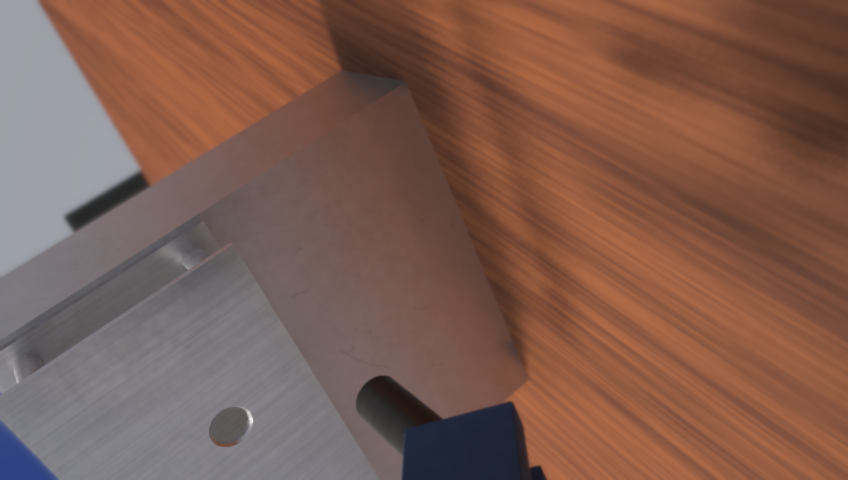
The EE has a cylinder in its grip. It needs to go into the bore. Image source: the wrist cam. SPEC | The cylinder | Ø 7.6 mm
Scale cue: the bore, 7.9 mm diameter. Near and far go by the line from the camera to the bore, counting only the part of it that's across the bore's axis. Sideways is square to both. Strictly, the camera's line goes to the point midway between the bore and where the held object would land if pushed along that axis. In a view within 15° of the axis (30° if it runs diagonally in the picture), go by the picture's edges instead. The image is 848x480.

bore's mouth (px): (231, 426)
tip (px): (377, 398)
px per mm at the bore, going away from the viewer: 4.2
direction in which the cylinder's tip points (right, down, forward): [-0.55, -0.26, 0.79]
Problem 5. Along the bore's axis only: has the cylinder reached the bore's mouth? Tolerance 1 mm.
no
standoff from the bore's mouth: 37.0 mm
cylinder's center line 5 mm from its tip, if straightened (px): (394, 412)
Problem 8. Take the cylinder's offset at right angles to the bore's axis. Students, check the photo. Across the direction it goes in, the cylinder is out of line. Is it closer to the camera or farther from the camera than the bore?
Closer
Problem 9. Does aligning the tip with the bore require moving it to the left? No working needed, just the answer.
yes
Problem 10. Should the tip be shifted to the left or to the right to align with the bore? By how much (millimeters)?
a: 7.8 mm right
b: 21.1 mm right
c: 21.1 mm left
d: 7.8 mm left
c
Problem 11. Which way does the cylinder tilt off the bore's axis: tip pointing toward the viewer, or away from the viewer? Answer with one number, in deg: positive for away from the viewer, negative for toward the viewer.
0.0
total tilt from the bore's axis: 0.2 deg
